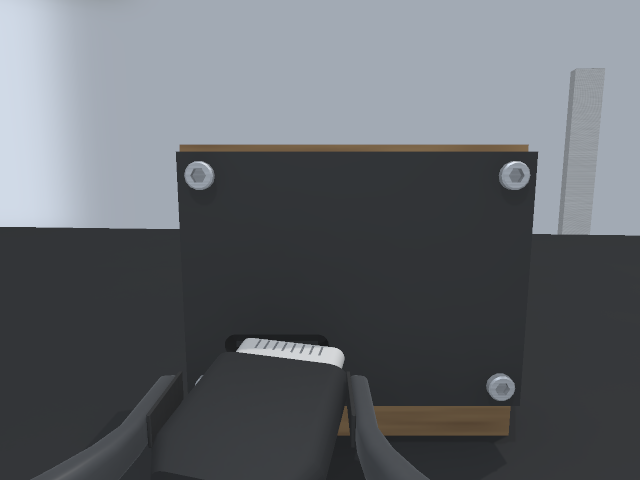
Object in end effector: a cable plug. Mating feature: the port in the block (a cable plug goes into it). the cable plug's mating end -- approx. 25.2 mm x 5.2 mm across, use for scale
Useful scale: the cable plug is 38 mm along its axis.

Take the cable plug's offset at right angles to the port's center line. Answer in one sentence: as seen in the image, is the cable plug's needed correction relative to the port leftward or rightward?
Its needed correction is leftward.
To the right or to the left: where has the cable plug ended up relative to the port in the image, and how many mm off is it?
To the right, 4.0 mm
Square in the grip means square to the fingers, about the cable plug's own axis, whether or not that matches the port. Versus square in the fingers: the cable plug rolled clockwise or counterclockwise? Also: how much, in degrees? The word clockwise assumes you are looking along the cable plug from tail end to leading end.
1.3° counterclockwise
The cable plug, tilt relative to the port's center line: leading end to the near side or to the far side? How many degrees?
13.9° to the near side
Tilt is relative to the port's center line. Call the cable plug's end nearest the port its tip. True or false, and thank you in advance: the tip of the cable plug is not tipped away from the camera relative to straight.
True
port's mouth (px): [276, 345]
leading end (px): [292, 351]
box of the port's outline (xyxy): [225, 334, 328, 356]
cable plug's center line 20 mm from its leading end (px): [261, 411]
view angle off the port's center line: 23.6°
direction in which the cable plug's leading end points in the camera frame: [0.23, -0.32, 0.92]
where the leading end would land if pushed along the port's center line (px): [293, 345]
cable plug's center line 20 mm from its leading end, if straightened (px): [284, 395]
